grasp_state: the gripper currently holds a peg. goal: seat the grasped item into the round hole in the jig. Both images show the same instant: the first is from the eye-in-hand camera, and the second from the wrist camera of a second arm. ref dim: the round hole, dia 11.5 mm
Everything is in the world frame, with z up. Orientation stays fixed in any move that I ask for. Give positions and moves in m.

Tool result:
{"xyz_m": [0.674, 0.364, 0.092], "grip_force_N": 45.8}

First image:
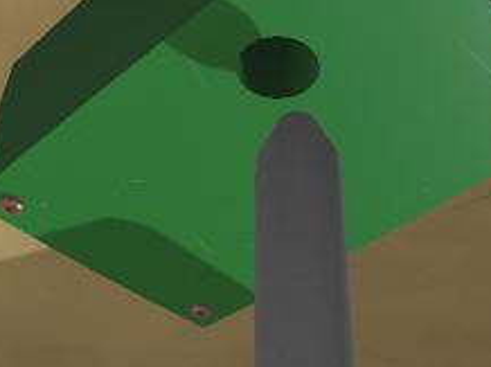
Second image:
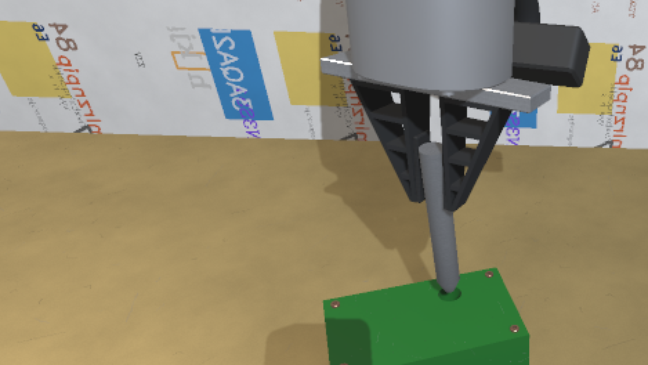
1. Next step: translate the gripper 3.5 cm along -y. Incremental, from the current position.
[0.000, -0.035, 0.000]

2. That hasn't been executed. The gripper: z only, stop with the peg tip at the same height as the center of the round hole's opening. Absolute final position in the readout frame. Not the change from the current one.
[0.674, 0.364, 0.085]
